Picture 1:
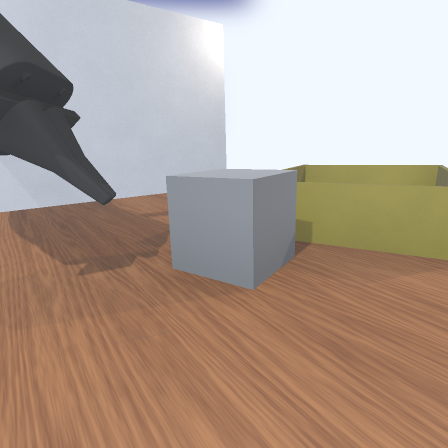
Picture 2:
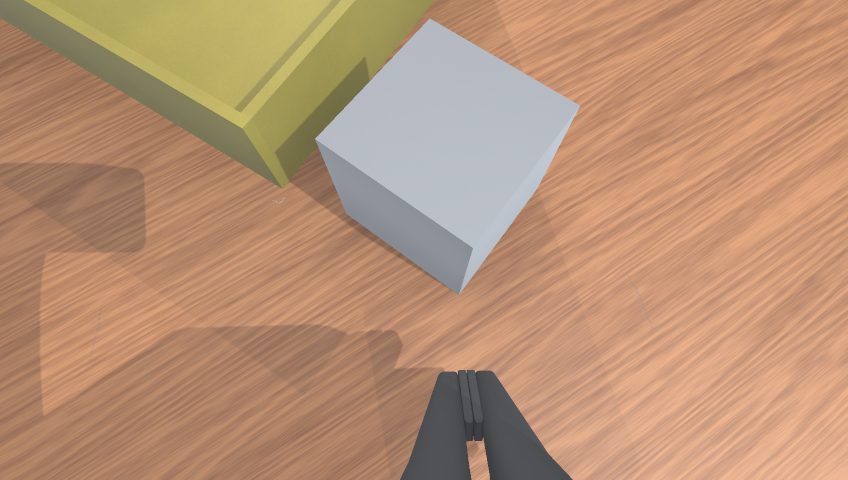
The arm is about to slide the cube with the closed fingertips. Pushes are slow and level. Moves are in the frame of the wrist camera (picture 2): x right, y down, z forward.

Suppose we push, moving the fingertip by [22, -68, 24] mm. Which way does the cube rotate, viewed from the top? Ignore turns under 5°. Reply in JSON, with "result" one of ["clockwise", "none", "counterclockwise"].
{"result": "counterclockwise"}

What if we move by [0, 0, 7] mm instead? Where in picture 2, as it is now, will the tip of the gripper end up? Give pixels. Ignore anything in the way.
[463, 371]
